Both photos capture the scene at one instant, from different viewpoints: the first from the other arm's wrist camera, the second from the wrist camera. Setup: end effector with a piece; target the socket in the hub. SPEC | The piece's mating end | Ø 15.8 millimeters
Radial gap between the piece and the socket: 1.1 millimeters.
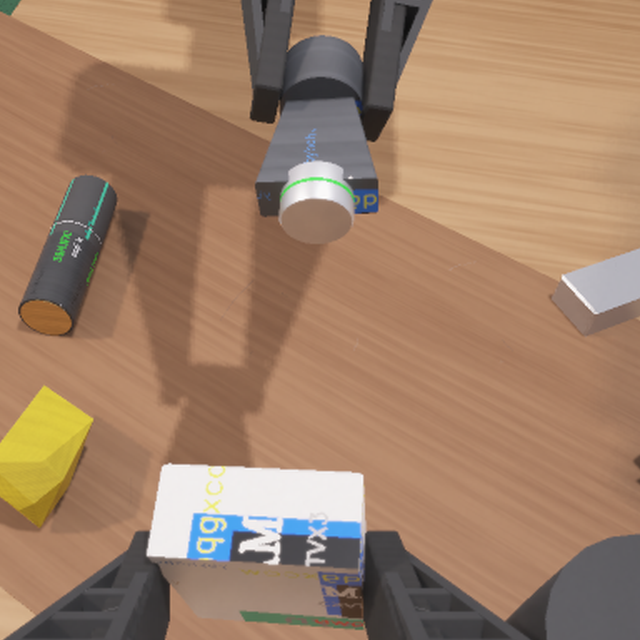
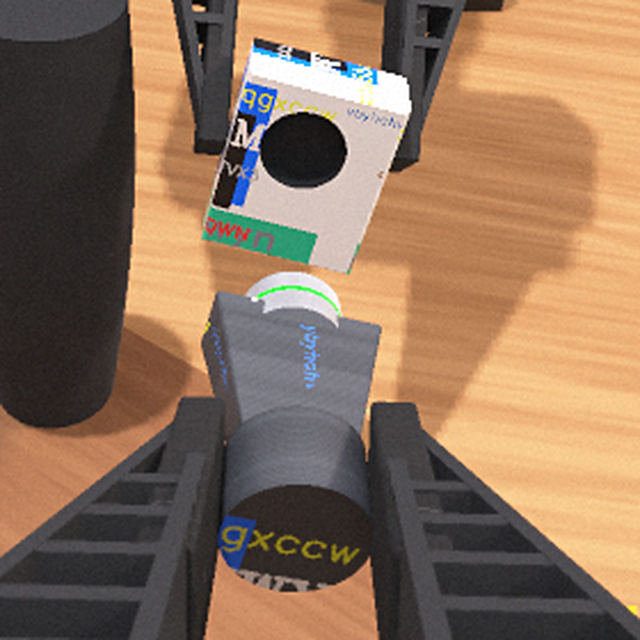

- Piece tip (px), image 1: (316, 221)
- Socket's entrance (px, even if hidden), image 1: (280, 498)
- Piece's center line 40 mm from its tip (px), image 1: (321, 86)
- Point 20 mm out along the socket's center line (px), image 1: (290, 399)
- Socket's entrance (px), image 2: (303, 151)
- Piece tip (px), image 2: (290, 310)
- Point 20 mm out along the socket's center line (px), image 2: (301, 202)
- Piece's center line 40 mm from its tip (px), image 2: (295, 504)
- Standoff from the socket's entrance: 59.9 mm
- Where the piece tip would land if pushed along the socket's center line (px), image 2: (297, 130)
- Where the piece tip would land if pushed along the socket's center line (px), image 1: (292, 490)
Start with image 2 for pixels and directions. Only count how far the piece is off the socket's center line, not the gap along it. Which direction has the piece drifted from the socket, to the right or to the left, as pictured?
It has drifted to the left.
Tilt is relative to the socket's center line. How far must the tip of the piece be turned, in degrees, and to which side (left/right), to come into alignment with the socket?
2 degrees, right
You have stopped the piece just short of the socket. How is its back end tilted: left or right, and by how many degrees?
Right, 2°
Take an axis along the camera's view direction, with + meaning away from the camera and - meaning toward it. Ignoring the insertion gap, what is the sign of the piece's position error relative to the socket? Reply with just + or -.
-
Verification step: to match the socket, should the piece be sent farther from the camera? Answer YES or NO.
YES
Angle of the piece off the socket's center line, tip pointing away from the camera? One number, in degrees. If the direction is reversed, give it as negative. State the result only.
0
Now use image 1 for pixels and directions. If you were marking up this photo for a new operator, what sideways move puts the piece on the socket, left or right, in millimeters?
Left, 1.9 mm
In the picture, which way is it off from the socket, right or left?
right
